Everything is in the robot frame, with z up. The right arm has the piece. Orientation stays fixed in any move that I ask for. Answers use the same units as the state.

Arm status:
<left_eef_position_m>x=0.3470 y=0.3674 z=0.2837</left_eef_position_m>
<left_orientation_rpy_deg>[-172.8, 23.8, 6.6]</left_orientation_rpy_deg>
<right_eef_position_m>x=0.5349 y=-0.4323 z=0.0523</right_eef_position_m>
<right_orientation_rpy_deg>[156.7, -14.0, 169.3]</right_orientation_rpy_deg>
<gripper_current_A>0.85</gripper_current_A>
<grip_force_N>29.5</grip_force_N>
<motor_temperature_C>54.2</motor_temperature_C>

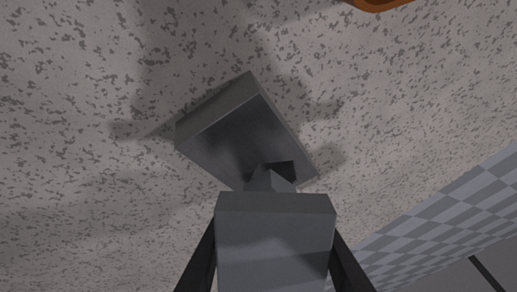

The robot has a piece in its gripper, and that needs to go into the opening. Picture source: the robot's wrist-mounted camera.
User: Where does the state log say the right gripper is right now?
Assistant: x=0.5349 y=-0.4323 z=0.0523

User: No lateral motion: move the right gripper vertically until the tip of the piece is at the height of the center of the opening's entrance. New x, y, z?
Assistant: x=0.5349 y=-0.4323 z=0.0445
